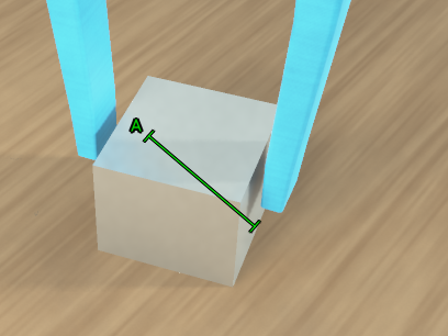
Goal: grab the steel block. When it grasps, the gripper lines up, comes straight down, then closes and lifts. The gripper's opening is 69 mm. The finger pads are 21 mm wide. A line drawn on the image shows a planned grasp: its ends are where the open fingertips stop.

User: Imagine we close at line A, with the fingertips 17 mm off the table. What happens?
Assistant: A finger hits the steel block on the way in.
